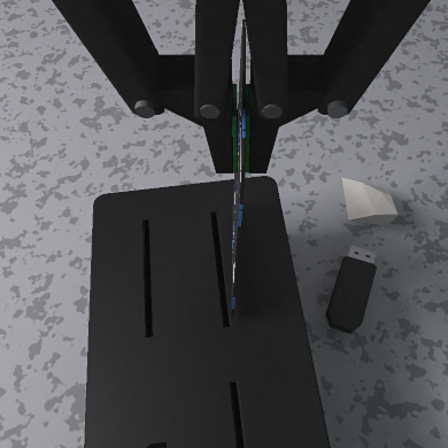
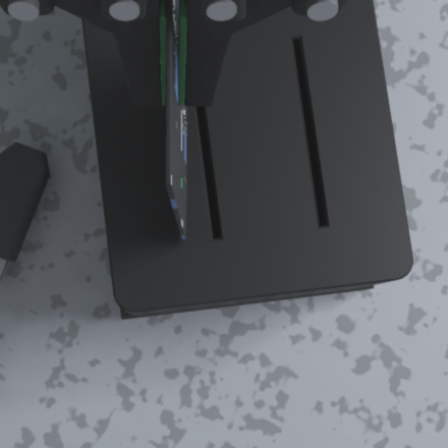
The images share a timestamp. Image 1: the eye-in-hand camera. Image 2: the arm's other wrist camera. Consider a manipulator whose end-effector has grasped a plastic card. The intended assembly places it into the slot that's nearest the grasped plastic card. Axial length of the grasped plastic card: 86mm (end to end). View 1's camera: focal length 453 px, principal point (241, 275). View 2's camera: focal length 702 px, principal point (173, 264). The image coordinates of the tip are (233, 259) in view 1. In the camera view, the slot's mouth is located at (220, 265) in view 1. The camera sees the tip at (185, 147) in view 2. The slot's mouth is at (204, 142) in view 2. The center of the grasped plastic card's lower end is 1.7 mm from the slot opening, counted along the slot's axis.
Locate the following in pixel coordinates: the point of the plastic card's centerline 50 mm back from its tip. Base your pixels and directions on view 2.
(177, 89)

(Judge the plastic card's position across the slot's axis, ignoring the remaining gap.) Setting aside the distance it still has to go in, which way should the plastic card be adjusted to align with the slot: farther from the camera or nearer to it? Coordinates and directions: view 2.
Farther

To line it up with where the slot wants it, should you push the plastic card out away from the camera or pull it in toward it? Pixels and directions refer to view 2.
Push out

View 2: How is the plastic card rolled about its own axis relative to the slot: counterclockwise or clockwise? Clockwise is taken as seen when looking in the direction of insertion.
clockwise

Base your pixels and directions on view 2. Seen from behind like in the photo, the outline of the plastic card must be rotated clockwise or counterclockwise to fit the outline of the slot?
counterclockwise

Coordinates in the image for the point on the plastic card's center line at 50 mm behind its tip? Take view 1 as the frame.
(238, 178)

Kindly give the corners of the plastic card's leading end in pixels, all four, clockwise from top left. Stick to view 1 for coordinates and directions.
(232, 209), (234, 209), (233, 315), (231, 315)

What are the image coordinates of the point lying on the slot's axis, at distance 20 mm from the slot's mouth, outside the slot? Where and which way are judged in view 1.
(216, 239)

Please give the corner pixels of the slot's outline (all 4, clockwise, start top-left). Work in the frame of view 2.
(188, 50), (195, 50), (220, 236), (213, 237)

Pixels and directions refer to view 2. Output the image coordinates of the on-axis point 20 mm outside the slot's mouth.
(209, 121)

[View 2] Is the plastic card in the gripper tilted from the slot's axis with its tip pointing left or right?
right

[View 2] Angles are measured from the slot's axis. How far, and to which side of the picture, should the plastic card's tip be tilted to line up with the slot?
4° to the left

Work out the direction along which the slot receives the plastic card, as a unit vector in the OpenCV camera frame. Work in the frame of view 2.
[-0.02, 0.09, 1.00]

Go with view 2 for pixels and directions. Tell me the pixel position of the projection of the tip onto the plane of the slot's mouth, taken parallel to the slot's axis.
(184, 148)

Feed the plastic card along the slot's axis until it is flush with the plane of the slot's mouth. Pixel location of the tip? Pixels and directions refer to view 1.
(233, 261)

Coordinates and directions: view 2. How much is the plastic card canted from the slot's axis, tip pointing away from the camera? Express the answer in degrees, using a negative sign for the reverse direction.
2

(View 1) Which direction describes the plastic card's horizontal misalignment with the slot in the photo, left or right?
Right
